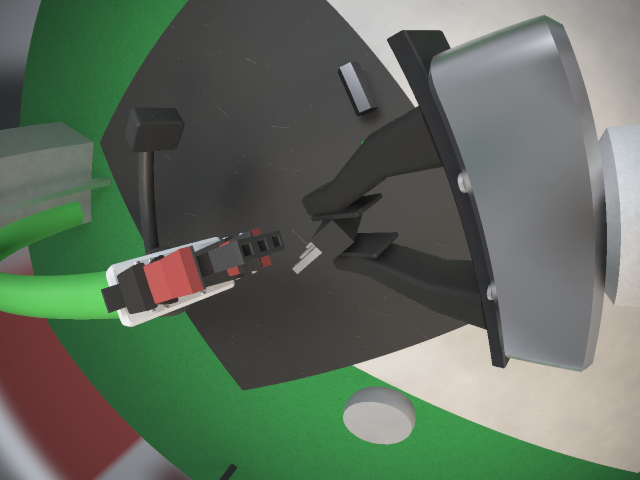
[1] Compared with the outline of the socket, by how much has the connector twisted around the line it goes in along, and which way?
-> Anticlockwise, 19°.
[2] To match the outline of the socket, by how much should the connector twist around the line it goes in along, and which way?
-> Clockwise, 19°.
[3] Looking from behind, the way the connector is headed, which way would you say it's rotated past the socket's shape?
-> Counterclockwise.
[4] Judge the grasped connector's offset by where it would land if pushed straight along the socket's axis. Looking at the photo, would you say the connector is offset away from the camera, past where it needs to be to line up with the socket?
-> Yes
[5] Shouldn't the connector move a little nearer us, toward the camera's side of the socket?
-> Yes
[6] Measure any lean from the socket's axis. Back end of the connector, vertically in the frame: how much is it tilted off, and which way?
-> 22°, up
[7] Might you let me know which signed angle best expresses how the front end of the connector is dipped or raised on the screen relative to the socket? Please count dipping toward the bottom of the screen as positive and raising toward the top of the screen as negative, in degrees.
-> +22°
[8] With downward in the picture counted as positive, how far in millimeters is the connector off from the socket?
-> +12.5 mm
